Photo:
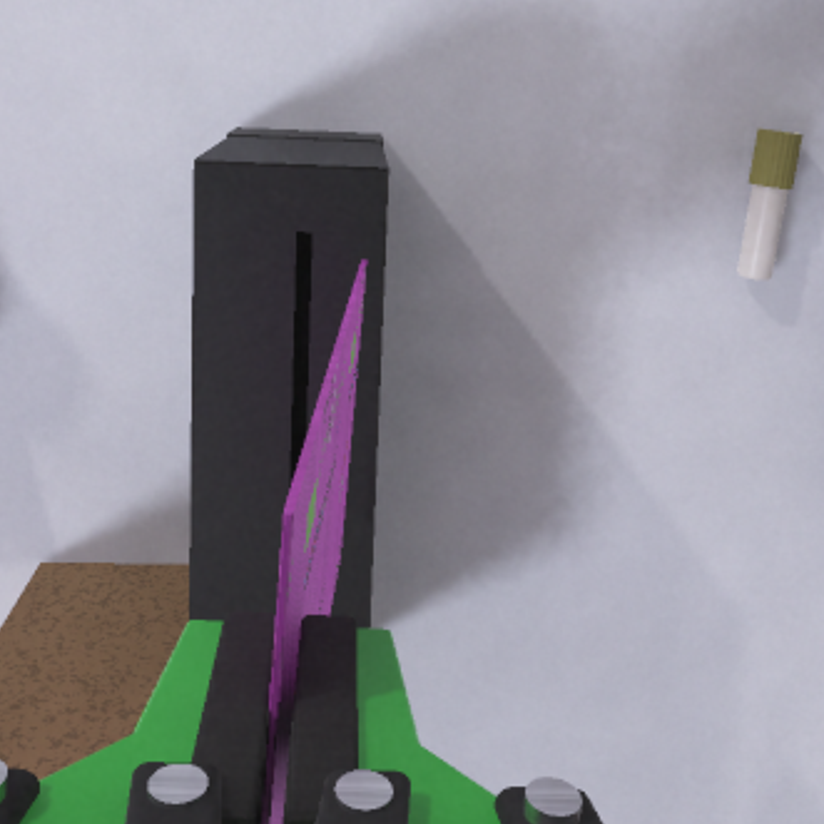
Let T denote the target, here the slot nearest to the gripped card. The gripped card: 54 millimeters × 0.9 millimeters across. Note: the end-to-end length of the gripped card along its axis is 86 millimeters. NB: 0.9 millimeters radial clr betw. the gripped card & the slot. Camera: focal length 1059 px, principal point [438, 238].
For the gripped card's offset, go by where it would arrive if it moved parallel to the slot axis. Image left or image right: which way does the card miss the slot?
Image right
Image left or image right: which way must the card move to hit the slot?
Image left
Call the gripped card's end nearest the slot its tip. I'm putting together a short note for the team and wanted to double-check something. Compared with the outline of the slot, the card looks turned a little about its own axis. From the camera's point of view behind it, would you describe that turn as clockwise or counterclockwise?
Clockwise
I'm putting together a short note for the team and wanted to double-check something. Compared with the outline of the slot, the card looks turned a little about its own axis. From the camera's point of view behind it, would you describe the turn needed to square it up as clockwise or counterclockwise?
Counterclockwise
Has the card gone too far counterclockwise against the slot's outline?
No
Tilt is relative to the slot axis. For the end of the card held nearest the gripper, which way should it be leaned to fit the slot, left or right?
right
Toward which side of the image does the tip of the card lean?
Right
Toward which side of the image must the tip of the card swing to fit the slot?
Left
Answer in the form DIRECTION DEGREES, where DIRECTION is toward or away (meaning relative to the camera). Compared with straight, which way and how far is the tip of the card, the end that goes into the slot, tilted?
toward 4
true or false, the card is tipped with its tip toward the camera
true
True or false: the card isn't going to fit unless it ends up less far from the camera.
True
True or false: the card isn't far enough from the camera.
False
